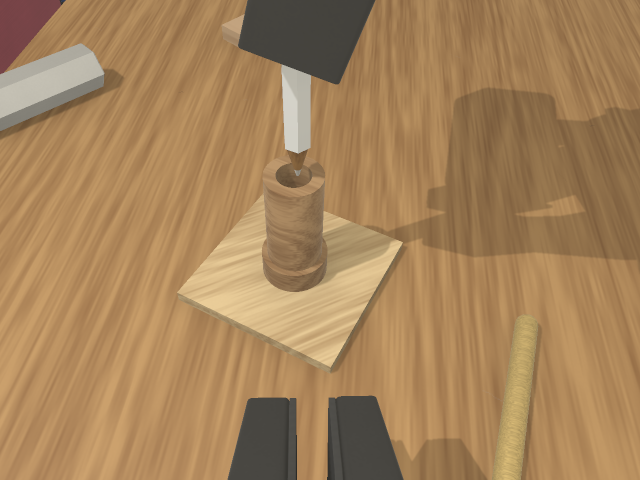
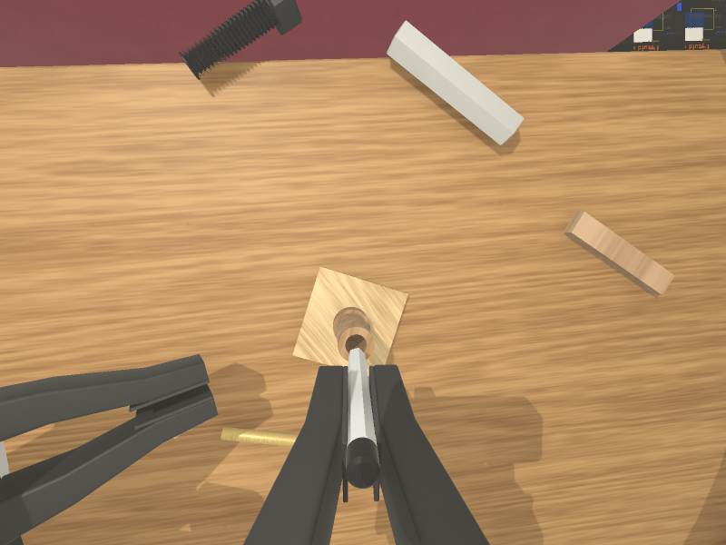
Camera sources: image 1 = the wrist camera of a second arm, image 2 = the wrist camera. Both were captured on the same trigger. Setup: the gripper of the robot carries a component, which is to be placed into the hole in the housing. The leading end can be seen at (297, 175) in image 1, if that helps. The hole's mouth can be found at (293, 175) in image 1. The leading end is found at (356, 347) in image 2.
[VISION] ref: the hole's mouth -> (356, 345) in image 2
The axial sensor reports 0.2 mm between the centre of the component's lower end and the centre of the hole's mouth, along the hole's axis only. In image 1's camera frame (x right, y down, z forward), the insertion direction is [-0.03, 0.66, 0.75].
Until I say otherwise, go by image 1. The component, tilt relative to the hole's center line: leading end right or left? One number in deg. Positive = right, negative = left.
+1
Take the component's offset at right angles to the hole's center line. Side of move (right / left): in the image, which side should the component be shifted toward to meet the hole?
Left
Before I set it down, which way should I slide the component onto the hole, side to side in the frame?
Left
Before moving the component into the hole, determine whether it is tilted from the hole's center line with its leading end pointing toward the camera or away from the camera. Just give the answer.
Away
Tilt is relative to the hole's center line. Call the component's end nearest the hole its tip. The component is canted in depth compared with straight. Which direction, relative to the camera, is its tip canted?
Away from the camera
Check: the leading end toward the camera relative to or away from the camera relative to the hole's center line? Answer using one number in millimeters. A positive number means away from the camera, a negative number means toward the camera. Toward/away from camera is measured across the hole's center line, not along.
-0.3
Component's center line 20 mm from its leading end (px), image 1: (296, 124)
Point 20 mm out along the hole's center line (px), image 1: (293, 121)
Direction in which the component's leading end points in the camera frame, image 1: [-0.02, 0.61, 0.79]
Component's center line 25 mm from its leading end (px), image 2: (357, 365)
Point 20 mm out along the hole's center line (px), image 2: (359, 358)
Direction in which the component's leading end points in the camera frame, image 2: [-0.04, -0.09, 1.00]
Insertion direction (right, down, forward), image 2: [-0.10, -0.09, 0.99]
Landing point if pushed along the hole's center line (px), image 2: (356, 347)
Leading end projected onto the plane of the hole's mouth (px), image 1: (297, 175)
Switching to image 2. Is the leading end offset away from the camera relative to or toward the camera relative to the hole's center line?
Away
